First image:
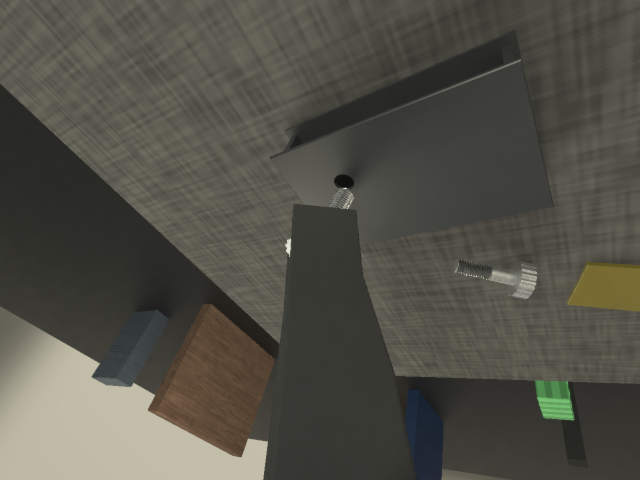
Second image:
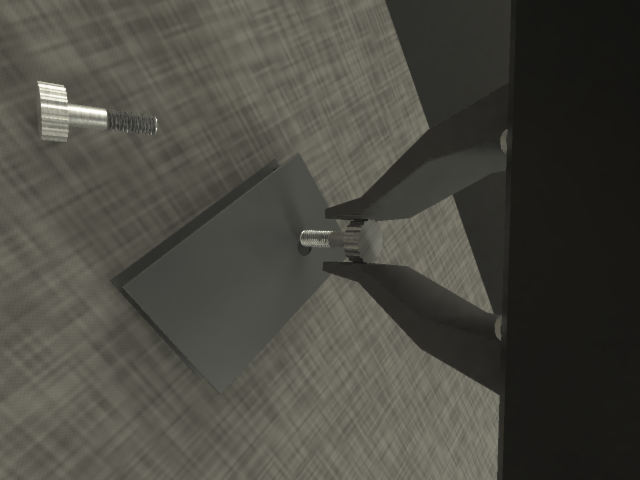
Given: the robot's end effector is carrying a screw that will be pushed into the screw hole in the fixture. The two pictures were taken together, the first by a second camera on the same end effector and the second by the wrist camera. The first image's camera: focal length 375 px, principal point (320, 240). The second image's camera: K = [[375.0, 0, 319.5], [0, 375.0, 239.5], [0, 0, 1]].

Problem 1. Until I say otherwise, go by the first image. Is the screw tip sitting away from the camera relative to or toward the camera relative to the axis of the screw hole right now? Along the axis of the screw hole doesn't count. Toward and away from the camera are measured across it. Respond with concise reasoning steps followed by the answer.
The first image: tip at (345, 194), screw hole at (344, 182)
The second image: tip at (305, 238), screw hole at (304, 246)
Let g be the gap along the axis, d the offset away from the first image's camera, and s the offset to the right in the first image
s ≈ 2.1 mm
In the first image it looks 4.8 mm out along the axis: 0.66 g + 0.75 d - 0.01 s = 4.8
In the second image it looks -4.2 mm across the axis (down is positive): -1.0 d - 0.02 s = -4.2
Solving: g = 2.6 mm, d = 4.2 mm
Answer: Away
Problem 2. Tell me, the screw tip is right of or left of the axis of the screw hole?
Right
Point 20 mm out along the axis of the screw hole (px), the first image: (333, 214)
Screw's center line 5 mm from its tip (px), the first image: (340, 201)
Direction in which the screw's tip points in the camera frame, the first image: [0.40, -0.67, 0.63]
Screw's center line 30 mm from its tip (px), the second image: (356, 240)
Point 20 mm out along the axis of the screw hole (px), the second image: (331, 248)
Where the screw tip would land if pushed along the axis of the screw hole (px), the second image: (301, 238)
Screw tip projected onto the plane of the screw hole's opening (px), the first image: (346, 190)
